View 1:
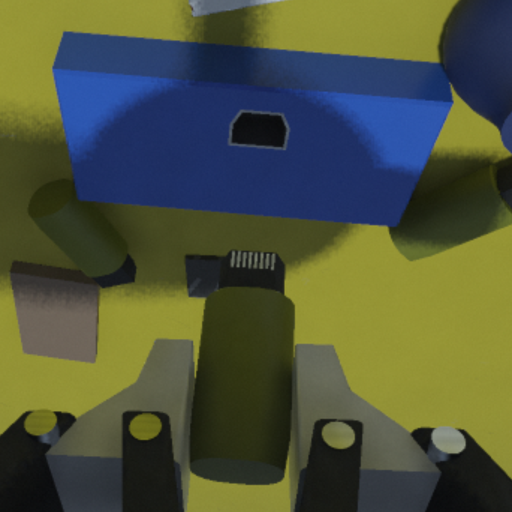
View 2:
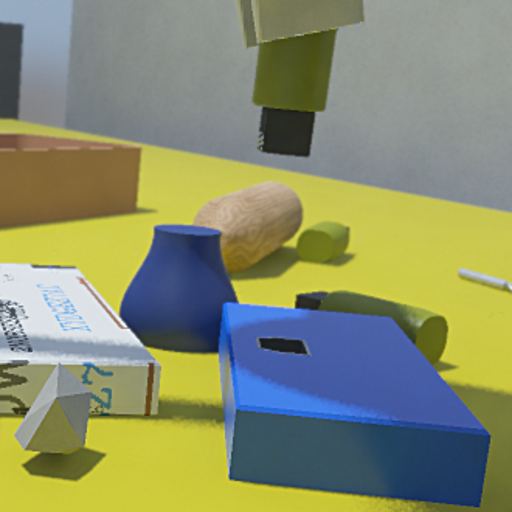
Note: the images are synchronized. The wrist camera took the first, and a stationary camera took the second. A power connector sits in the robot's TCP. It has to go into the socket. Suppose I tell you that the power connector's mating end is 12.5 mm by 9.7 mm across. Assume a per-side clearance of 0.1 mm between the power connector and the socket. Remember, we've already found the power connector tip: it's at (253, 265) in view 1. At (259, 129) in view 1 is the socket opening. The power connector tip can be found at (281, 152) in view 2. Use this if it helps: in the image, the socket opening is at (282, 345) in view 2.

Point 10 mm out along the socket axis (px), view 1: (257, 160)
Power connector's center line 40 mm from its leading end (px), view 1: (237, 467)
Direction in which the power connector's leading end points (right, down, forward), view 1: [0.10, -0.85, 0.51]
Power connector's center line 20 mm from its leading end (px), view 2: (294, 57)
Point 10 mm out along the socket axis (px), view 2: (287, 301)
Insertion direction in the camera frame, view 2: [-0.06, 0.98, 0.20]
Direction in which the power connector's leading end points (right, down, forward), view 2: [-0.09, 0.97, 0.22]
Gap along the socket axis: 0.0424 m
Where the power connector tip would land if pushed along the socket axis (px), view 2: (261, 343)
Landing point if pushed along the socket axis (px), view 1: (260, 114)
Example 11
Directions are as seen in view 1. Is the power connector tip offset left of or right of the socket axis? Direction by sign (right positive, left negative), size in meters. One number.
0.0000
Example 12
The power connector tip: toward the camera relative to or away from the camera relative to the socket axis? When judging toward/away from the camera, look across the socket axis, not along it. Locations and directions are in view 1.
Toward
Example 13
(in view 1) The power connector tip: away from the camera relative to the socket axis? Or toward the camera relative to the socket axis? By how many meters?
Toward, 0.0046 m
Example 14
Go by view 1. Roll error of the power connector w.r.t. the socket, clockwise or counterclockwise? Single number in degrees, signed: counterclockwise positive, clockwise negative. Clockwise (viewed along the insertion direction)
4
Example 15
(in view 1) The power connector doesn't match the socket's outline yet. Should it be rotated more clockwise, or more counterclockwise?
It should be rotated more clockwise.
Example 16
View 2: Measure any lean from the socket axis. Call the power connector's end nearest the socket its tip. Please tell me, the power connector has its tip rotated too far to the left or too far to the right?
Too far to the left.
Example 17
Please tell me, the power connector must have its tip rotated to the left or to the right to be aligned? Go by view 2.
To the right.
